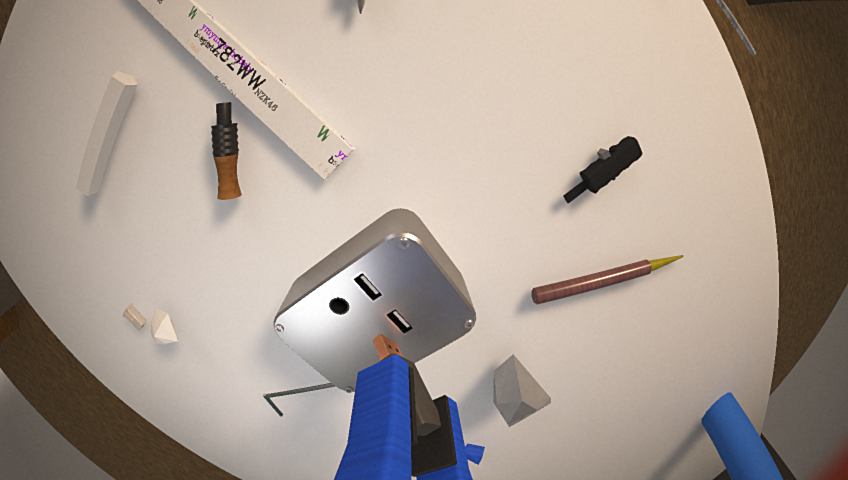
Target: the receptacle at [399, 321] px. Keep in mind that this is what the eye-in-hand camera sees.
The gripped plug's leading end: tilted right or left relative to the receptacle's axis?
left
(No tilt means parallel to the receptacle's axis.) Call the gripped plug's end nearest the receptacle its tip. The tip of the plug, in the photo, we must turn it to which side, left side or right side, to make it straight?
right
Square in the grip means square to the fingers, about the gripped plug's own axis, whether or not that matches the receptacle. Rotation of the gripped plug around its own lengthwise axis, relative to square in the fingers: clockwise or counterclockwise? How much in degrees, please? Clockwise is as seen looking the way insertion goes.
2° counterclockwise
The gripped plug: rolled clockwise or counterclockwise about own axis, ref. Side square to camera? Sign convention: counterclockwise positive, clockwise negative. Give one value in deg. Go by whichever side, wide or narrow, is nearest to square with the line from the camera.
25
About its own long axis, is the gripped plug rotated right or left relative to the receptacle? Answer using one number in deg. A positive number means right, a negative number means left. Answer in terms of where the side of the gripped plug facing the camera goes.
-1
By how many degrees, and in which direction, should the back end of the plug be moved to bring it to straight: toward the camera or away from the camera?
14°, toward the camera
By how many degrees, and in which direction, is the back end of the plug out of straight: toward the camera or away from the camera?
14°, away from the camera
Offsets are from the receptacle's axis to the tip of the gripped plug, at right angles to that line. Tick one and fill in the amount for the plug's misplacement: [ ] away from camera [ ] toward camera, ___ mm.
Away from camera, 7 mm
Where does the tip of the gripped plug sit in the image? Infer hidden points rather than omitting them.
(384, 340)
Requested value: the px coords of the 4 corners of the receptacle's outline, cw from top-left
(385, 314), (395, 309), (413, 328), (404, 333)
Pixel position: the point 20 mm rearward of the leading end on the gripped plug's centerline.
(402, 380)
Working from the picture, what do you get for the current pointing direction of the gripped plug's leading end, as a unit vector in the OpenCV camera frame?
[-0.39, -0.57, 0.72]
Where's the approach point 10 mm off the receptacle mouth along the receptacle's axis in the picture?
(399, 336)
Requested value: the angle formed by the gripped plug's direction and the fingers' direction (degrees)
22
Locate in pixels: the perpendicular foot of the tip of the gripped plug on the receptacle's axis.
(399, 328)
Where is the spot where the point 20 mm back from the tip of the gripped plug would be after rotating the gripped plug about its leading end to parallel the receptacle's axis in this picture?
(383, 375)
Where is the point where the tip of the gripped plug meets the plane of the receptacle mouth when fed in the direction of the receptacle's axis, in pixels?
(385, 334)
